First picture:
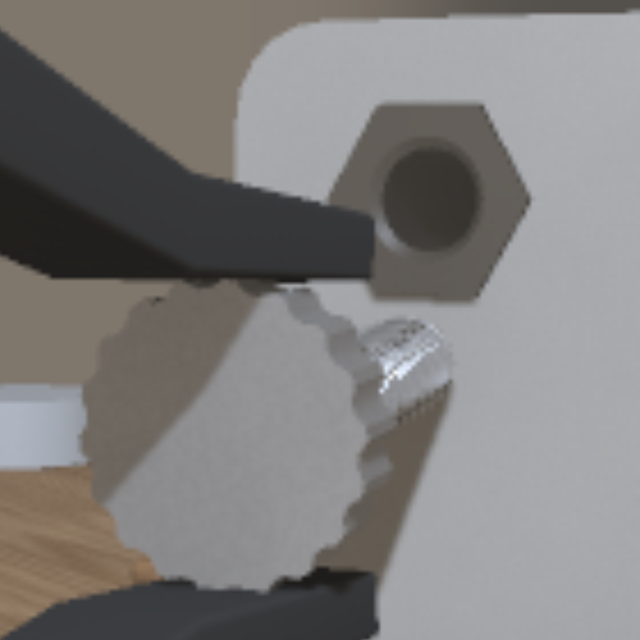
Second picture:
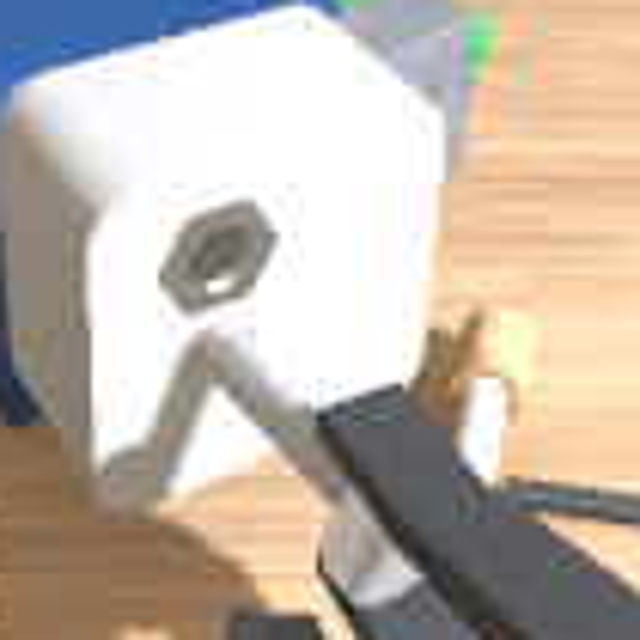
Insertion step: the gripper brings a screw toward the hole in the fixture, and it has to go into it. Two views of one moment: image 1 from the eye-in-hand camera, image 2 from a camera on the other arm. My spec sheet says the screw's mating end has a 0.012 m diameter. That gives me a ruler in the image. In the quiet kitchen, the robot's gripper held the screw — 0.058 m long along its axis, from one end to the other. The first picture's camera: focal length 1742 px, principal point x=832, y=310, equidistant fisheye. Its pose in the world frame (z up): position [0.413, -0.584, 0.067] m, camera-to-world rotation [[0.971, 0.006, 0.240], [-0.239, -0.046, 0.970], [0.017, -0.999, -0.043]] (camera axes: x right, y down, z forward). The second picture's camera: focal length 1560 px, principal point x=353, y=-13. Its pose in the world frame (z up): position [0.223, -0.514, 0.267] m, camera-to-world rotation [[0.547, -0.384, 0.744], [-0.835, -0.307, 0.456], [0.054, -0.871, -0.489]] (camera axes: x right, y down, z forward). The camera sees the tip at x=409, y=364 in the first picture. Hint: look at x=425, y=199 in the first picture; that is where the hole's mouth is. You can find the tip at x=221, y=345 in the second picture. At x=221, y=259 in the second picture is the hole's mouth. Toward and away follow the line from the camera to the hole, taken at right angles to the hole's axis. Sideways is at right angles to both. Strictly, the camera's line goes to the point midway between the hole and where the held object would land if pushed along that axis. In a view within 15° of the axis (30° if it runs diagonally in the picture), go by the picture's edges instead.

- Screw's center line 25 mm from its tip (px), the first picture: x=339, y=391
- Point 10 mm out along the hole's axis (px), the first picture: x=391, y=197
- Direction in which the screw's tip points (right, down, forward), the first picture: [0.06, -0.09, 0.99]
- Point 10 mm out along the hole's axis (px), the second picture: x=246, y=288
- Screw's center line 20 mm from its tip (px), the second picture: x=281, y=407
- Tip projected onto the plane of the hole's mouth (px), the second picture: x=215, y=338
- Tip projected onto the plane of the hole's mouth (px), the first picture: x=416, y=363
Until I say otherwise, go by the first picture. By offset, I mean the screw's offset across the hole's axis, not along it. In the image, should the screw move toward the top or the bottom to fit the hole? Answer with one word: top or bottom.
top
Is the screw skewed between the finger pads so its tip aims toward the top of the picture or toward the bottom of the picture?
Up
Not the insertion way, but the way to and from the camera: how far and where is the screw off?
2 mm too far from the camera
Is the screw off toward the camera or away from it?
away
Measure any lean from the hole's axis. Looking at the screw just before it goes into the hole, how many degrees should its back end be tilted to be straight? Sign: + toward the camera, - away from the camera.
-6.1°
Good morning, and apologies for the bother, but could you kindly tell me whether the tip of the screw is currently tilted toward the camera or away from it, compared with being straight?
Away
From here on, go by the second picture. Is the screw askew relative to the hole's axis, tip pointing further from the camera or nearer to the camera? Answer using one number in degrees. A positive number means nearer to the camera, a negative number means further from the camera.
5.4
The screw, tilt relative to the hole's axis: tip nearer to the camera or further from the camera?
Nearer
